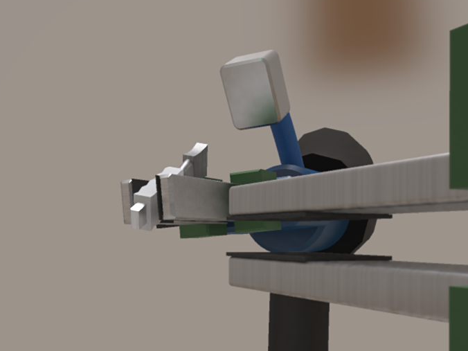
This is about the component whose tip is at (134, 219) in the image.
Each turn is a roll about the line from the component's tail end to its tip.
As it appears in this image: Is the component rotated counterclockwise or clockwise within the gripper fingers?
clockwise
